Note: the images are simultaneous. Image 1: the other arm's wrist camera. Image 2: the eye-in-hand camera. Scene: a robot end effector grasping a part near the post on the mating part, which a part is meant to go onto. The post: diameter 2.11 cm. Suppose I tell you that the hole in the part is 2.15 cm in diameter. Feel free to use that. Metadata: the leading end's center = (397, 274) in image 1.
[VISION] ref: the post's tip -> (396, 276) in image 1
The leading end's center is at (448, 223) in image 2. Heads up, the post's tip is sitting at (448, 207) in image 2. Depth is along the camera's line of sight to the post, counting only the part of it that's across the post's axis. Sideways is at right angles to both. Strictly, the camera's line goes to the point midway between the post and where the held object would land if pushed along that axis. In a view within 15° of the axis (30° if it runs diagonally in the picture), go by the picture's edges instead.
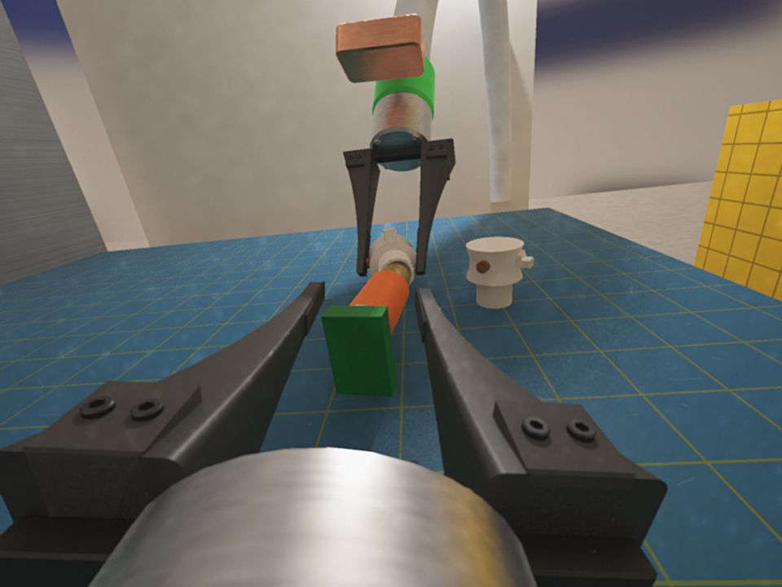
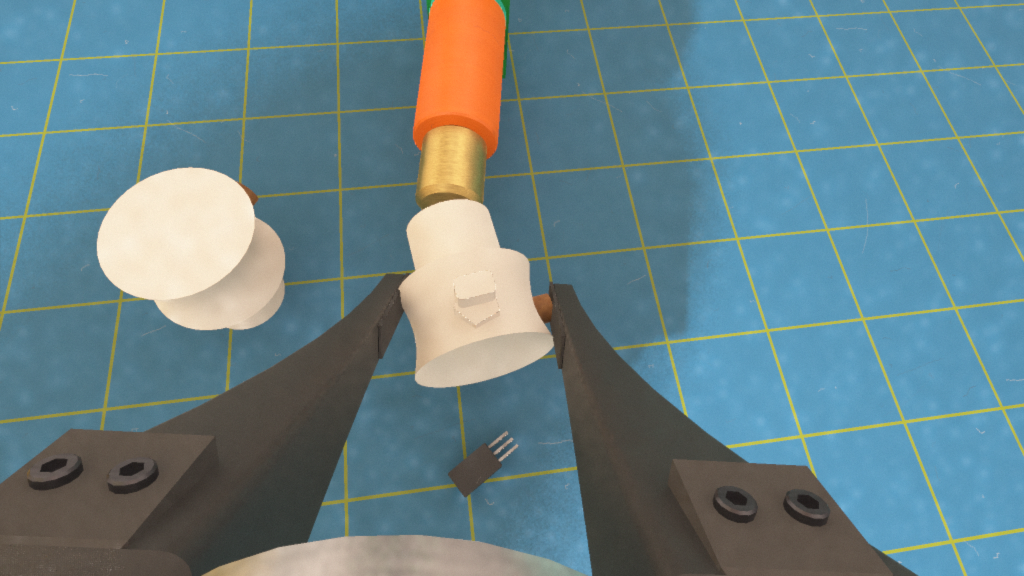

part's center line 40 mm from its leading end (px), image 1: (392, 258)
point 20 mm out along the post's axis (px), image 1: (401, 267)
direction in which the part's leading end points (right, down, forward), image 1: [0.10, 0.39, -0.91]
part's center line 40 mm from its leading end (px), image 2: (481, 343)
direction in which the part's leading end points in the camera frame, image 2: [-0.27, -0.88, 0.38]
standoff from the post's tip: 6 mm
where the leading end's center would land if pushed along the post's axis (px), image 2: (450, 208)
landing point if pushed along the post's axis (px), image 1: (395, 277)
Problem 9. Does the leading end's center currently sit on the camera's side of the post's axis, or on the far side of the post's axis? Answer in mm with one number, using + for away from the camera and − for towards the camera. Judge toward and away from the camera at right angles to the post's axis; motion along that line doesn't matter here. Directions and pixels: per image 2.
0
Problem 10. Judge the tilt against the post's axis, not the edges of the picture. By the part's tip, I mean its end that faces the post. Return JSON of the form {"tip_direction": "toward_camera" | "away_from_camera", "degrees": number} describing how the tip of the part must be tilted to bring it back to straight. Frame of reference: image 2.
{"tip_direction": "toward_camera", "degrees": 4}
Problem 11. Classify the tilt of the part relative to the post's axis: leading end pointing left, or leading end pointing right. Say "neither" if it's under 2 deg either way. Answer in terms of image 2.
left
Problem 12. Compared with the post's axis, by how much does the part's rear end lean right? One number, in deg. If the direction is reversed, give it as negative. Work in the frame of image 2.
18
